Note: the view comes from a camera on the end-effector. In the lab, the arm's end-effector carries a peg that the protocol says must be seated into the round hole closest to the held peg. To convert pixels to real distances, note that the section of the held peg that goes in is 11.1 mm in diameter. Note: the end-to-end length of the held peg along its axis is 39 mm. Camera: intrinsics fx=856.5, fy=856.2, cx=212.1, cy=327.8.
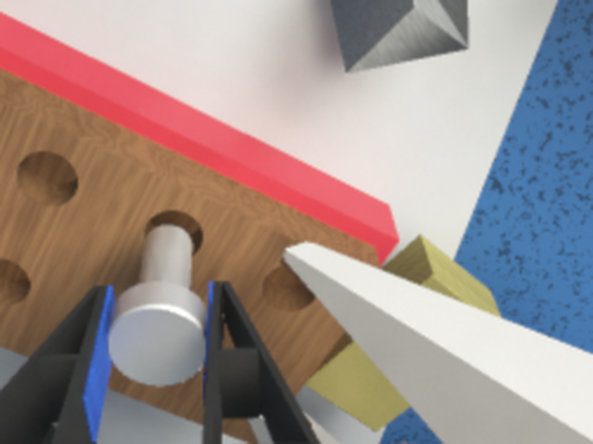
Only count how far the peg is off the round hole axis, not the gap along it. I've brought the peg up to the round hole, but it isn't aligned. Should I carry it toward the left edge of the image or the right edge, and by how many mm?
The right edge, 0.9 mm
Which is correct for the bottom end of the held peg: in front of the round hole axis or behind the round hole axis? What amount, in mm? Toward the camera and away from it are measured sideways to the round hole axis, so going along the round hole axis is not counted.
in front, 2.4 mm
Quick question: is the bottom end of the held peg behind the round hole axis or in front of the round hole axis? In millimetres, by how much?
in front, 2.4 mm
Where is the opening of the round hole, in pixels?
(173, 236)
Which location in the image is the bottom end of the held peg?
(168, 244)
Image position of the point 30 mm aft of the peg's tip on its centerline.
(160, 320)
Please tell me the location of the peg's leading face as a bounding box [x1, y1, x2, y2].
[148, 226, 189, 261]
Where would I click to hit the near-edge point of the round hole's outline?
(176, 210)
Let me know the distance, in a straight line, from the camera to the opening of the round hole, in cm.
21.1 cm
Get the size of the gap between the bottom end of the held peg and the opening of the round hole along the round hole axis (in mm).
7.9 mm
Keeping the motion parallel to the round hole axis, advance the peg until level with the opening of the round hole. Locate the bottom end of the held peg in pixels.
(170, 227)
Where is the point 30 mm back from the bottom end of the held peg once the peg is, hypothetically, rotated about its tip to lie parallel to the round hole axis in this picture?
(159, 320)
